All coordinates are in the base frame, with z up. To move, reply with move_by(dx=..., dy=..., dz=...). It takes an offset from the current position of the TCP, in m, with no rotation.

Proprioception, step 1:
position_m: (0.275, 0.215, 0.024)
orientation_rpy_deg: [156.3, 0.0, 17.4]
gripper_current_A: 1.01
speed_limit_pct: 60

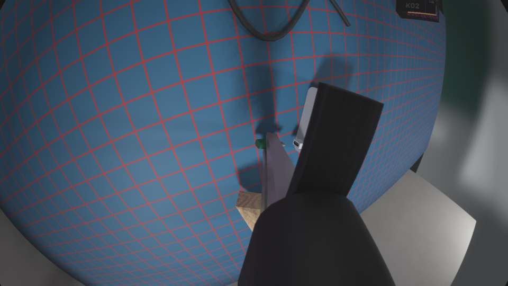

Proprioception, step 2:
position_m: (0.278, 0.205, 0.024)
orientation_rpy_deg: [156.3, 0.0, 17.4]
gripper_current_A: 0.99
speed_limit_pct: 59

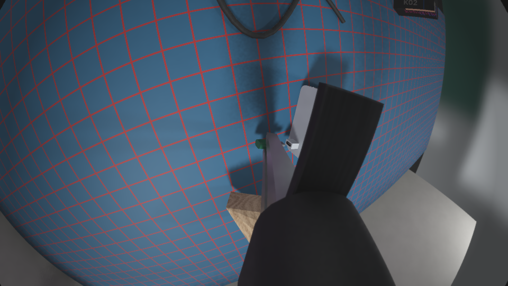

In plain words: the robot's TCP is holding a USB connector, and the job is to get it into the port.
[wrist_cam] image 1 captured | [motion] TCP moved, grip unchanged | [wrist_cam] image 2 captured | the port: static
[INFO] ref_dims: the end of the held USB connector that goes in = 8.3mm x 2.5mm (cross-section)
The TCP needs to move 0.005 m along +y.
move_by(dx=0.000, dy=0.005, dz=0.000)
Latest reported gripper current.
0.99 A
